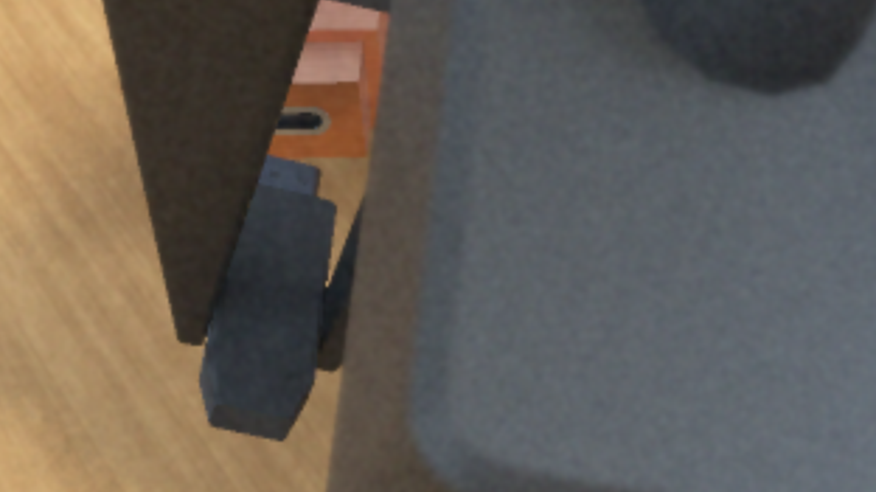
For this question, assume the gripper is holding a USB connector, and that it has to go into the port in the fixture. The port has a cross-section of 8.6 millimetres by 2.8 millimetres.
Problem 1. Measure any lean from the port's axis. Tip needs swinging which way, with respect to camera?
Away from the camera.
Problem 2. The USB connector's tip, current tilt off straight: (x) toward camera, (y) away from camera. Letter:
x
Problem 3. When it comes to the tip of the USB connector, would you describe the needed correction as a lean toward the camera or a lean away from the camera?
Away
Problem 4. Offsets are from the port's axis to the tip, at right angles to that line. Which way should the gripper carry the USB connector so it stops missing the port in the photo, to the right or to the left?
It should carry it to the left.
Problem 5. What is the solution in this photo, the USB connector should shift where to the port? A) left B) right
A
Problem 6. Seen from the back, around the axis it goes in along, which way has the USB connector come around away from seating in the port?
Clockwise
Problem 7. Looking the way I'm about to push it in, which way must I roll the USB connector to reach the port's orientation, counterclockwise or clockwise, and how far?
Counterclockwise, 19°.
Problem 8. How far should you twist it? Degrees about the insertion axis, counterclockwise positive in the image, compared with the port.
+19
